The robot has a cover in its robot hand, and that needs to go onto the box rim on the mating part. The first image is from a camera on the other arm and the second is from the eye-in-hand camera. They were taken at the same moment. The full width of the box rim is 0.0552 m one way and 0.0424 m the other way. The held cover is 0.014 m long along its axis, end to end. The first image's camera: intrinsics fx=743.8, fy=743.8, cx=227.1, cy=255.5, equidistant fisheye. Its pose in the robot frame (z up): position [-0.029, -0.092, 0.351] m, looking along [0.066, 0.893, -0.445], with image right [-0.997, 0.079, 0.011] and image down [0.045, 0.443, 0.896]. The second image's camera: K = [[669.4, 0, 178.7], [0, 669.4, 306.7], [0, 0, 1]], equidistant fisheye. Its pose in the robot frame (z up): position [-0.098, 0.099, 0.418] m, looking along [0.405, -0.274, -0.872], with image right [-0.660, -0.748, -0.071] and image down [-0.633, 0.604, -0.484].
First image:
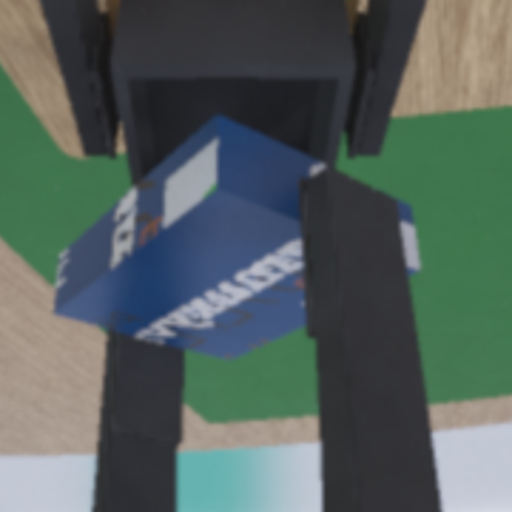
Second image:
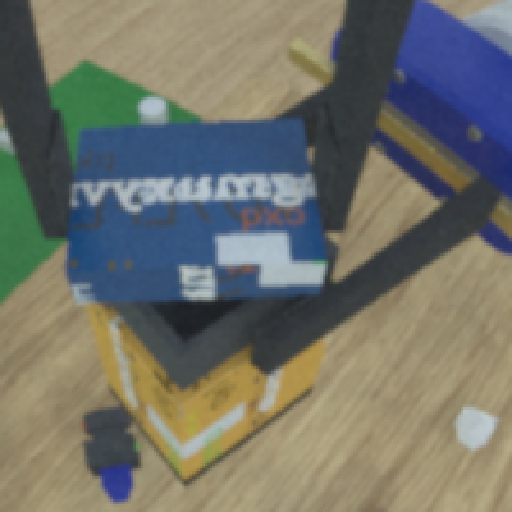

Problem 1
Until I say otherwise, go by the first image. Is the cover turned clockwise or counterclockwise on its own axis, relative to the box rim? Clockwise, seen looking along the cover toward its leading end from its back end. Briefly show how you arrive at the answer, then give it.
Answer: Across its leading end, its midline runs from x=125, y=193 to x=310, y=261
Matched to the box rim, that would run from x=112, y=229 to x=338, y=230
So it's rolled about 36° clockwise
=> Clockwise
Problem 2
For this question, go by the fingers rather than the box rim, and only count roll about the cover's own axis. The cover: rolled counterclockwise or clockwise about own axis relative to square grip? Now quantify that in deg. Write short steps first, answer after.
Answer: Across its leading end, its midline runs from x=125, y=193 to x=310, y=261
Square in the fingers, that would run from x=125, y=193 to x=310, y=261
So it's rolled about 0°
=> 0°
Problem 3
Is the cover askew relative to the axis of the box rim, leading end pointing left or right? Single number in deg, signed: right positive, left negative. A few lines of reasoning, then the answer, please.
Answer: Leading end at x=225, y=229
10 mm back along its center line: x=225, y=275
If it were straight, that would be at x=225, y=274
The difference has a component of 0.1 px left
At about 5.25 px/mm, that's 0.1 / 5.25 = 0.0 mm
Its back end leans asin(0.0 / 10) = 0° that way
=> 0
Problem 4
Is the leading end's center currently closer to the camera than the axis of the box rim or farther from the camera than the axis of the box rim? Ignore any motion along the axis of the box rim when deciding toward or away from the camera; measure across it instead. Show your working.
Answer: The first image: leading end at x=225, y=229, box rim at x=232, y=160
The second image: leading end at x=195, y=223, box rim at x=214, y=247
Let g be the gap along the axis, d the offset away from the first image's camera, and s the offset to the right in the first image
s ≈ -1.4 mm
In the first image it looks 13.6 mm out along the axis: 0.8 g + 0.6 d = 13.6
In the second image it looks 5.9 mm out along the axis: 0.6 g - 0.51 d - 0.62 s = 5.9
Solving: g = 13.0 mm, d = 5.4 mm
=> Farther
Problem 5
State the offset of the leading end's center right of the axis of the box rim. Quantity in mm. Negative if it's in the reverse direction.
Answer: -1.4
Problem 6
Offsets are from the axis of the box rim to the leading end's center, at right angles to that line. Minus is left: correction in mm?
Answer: 1.4 mm
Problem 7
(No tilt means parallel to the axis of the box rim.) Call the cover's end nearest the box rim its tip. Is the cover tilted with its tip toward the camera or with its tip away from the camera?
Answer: It's tilted 2° with its tip toward the camera.
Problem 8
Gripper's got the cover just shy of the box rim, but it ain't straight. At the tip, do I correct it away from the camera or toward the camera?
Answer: Away
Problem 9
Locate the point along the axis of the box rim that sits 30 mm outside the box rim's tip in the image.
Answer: x=232, y=294
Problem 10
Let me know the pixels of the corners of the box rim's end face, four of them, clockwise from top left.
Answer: x=110, y=65, x=355, y=66, x=322, y=233, x=140, y=233
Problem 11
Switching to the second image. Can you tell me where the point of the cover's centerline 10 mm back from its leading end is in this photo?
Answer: x=193, y=198
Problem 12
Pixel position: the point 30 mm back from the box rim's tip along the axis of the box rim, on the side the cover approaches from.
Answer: x=216, y=171
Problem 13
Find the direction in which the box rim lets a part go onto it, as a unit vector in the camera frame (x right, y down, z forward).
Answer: [0.03, 0.52, 0.85]
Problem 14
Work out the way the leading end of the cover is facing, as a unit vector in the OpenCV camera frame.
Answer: [0.06, 0.51, 0.86]
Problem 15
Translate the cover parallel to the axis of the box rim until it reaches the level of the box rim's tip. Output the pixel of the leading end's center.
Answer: x=195, y=253
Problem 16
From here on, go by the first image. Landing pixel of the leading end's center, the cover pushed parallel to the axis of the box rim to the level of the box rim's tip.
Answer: x=225, y=176
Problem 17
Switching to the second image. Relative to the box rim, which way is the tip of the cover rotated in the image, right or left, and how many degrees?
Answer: Right, 2 degrees
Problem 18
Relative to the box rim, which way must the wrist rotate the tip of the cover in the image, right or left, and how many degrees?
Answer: Left, 2 degrees
